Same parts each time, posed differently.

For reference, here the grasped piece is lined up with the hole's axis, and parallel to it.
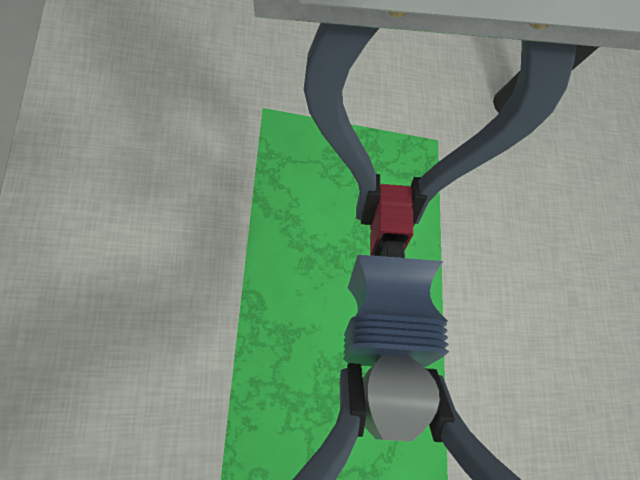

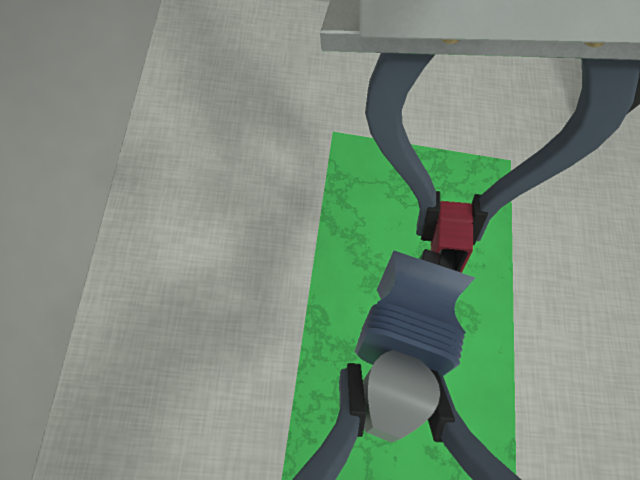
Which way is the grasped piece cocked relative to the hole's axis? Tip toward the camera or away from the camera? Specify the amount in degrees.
6° away
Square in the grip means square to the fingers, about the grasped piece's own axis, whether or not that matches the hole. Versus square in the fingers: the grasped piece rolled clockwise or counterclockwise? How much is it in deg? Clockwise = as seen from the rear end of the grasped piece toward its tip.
1° clockwise
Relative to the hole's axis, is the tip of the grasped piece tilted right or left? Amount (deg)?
9° right
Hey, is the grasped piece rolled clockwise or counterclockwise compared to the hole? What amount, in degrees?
8° clockwise

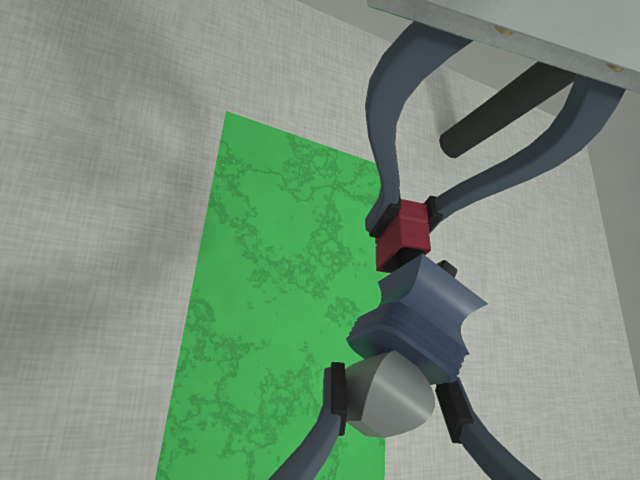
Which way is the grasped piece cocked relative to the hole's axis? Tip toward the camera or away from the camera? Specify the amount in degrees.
12° away
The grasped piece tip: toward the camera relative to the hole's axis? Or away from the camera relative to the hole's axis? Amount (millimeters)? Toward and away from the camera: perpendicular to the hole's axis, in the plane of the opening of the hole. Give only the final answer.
7.5 mm away
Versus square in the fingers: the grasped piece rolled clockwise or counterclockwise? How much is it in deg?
20° clockwise
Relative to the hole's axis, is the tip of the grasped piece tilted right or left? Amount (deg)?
25° right
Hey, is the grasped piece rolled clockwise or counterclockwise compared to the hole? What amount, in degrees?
6° clockwise

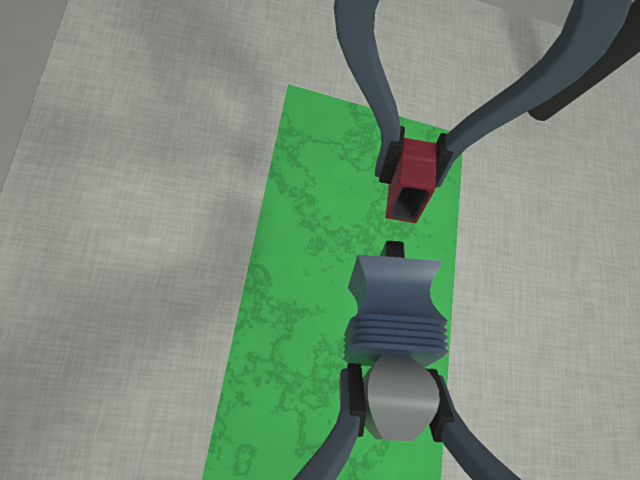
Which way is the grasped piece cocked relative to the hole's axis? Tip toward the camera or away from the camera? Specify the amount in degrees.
1° toward
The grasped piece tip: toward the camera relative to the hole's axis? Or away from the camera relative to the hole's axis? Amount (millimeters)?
16.4 mm away
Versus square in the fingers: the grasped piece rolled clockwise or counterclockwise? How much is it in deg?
0°
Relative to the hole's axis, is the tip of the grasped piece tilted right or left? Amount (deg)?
6° left
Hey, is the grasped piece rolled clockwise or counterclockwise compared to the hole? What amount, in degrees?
1° counterclockwise
